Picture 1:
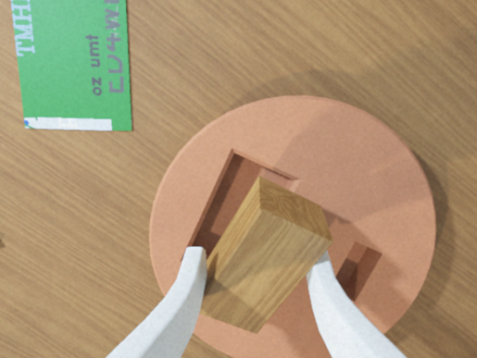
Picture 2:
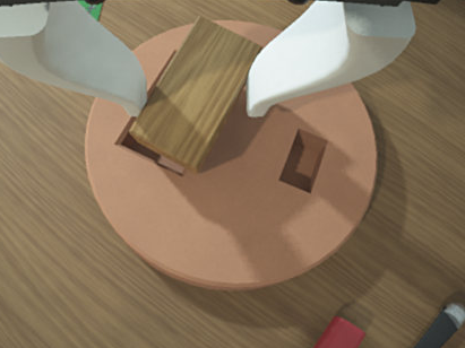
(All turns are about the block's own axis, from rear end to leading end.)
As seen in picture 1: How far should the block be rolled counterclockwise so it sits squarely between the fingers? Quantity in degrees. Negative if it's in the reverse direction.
29
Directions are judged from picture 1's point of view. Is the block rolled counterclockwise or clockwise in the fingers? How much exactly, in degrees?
clockwise, 29°
